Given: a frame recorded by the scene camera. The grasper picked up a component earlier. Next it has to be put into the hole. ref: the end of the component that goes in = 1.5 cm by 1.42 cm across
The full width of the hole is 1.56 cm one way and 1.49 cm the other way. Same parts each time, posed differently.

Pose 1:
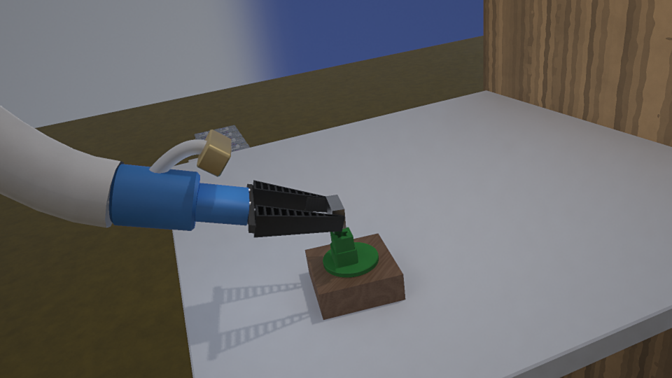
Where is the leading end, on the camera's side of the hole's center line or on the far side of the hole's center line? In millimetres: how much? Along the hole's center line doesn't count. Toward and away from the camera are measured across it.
0.0 mm
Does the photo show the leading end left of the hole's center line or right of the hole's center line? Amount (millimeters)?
4.0 mm left
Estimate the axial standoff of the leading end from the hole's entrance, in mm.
1.0

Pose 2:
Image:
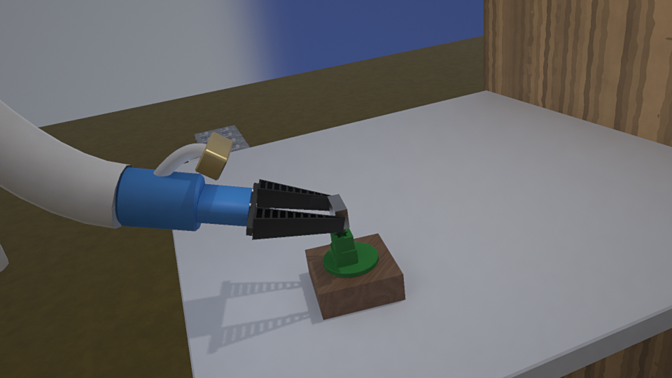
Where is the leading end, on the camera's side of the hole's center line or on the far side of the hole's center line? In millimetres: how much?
0.1 mm to the camera's side
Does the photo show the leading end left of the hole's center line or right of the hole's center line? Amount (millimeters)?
0.0 mm
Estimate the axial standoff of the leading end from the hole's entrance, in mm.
1.1

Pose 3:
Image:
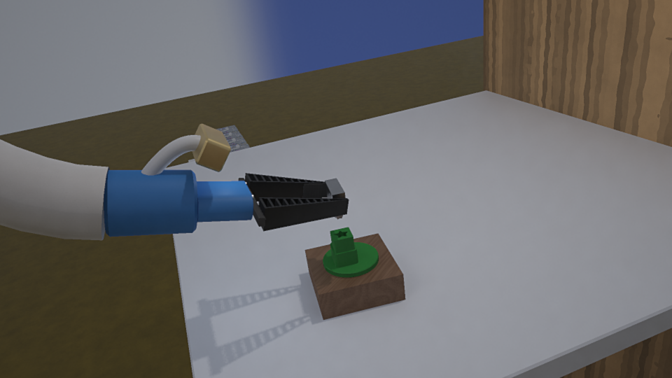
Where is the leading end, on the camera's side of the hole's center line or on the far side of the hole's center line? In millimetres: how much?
0.1 mm to the camera's side
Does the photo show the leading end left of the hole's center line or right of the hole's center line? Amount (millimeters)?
0.1 mm left
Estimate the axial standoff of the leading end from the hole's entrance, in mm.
20.0

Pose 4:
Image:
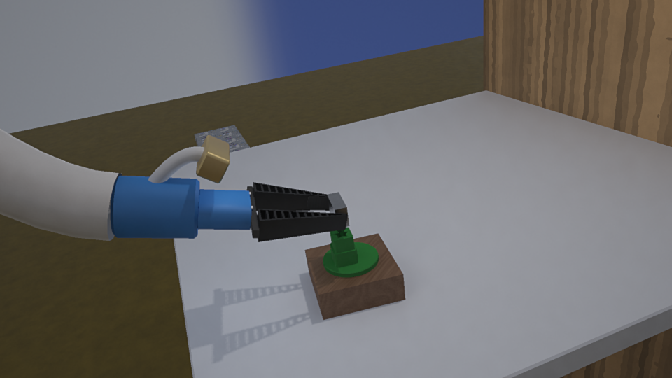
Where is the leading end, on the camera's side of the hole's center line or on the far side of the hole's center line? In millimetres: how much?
0.0 mm
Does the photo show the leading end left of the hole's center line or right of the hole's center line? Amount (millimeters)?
0.0 mm
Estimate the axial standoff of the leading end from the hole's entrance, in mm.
3.5
